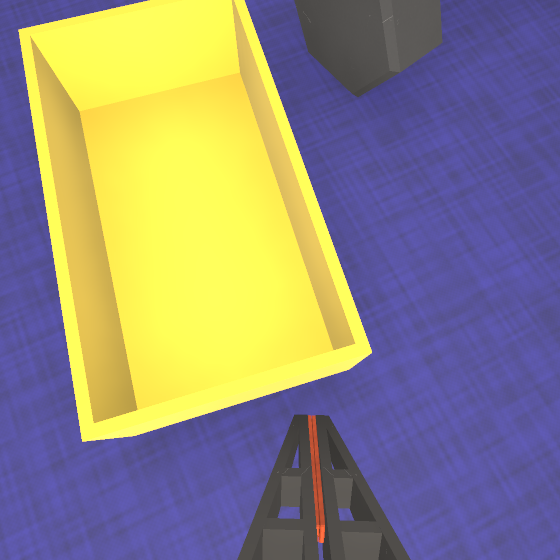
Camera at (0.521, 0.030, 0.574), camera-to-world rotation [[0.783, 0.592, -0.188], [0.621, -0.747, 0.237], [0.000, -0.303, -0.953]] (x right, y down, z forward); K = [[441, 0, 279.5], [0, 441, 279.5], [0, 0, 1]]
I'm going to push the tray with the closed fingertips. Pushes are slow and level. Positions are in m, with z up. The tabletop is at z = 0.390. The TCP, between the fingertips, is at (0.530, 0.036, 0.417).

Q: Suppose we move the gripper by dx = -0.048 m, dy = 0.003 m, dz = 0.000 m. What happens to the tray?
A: It slides, and turns clockwise by about 10° (seen from above).

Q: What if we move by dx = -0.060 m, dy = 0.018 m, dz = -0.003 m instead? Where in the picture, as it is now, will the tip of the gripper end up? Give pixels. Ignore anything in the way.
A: (213, 279)

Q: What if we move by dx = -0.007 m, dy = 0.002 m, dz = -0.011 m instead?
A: (296, 405)

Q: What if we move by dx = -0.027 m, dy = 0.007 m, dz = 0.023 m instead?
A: (261, 345)

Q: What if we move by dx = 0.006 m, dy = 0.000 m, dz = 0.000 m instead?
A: (325, 434)

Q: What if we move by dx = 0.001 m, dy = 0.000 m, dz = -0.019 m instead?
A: (309, 422)
